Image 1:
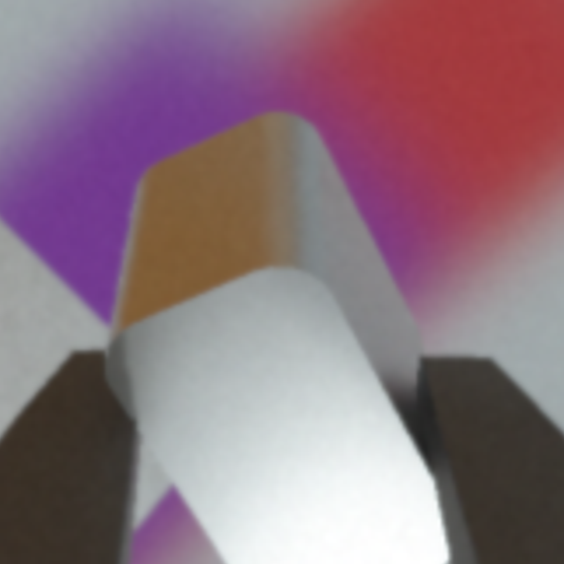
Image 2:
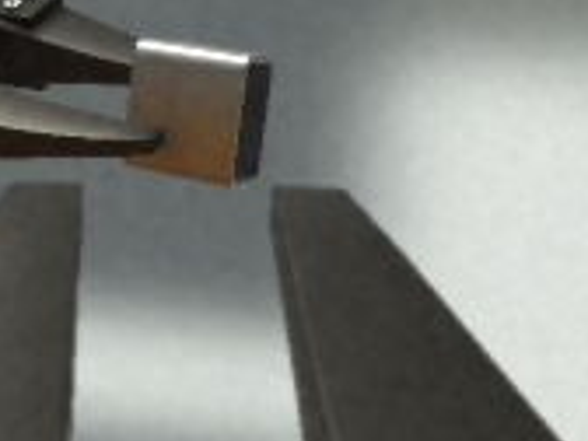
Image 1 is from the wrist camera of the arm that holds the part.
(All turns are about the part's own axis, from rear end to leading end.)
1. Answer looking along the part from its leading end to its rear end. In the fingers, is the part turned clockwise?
Yes
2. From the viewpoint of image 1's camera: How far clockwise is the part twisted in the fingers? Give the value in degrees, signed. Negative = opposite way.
-28.3
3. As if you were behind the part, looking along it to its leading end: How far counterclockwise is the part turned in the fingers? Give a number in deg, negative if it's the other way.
+28.3
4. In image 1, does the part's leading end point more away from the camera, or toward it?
Away
